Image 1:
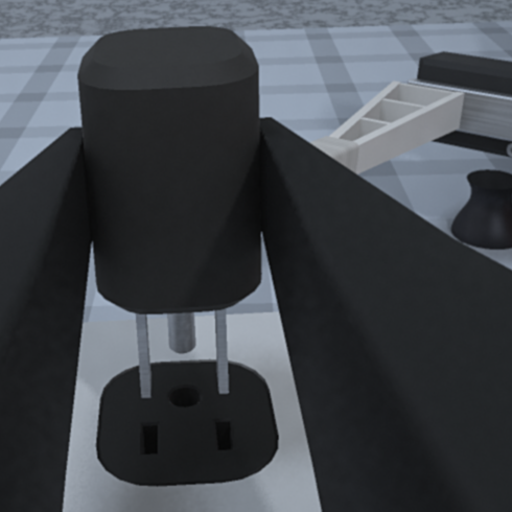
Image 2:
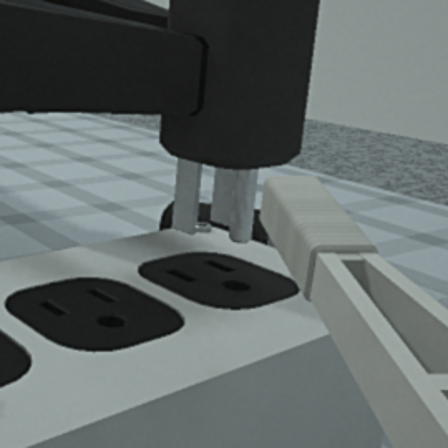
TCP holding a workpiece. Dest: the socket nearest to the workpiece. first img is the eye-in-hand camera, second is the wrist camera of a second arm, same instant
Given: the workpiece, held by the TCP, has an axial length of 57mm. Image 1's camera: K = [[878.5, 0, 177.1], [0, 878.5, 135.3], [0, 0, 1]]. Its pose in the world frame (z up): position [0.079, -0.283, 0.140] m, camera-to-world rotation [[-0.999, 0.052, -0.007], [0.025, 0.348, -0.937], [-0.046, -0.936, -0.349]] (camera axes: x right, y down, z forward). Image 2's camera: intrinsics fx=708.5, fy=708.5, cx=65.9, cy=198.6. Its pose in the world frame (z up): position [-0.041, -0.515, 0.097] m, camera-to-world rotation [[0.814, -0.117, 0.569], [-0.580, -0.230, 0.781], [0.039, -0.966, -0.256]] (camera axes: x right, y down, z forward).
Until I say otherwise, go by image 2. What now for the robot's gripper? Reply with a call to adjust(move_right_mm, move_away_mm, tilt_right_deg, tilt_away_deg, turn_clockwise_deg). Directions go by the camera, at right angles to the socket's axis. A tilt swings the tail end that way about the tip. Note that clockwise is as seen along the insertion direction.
adjust(0.3, -0.2, 0, 0, 0)

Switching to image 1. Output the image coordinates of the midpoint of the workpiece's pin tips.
(183, 367)

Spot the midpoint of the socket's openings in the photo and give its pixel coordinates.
(186, 416)

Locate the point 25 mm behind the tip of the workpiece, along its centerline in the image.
(176, 236)

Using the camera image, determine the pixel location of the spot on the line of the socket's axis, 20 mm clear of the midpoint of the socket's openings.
(180, 318)

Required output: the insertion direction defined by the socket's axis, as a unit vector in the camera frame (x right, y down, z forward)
[0.05, 0.94, 0.35]

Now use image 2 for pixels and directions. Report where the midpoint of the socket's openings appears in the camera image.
(216, 277)

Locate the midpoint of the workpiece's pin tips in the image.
(219, 233)

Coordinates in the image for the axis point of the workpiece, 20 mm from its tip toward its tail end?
(228, 147)

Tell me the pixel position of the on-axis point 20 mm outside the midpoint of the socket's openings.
(225, 194)

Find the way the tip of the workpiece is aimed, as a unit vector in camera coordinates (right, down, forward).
[-0.04, 0.97, 0.26]

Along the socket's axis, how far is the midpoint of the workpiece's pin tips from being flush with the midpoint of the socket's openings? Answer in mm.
10.6 mm

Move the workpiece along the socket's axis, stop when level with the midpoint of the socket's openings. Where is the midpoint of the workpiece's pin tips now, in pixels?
(215, 277)

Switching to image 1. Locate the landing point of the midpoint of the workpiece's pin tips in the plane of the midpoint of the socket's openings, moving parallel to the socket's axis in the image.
(186, 417)
